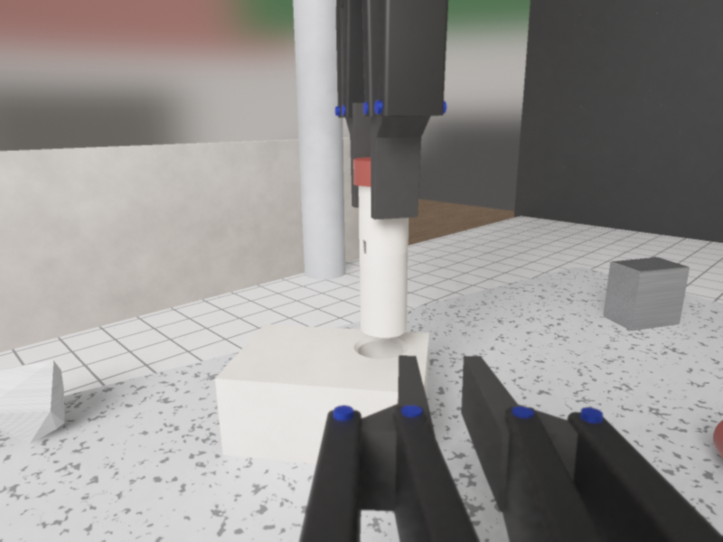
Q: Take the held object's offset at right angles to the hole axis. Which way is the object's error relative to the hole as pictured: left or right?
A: Right
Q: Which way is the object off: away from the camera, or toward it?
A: toward
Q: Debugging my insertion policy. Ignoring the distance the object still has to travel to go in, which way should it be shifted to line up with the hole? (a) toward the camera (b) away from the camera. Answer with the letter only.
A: b
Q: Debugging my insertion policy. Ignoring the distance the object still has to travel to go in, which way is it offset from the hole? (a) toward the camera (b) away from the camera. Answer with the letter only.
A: a
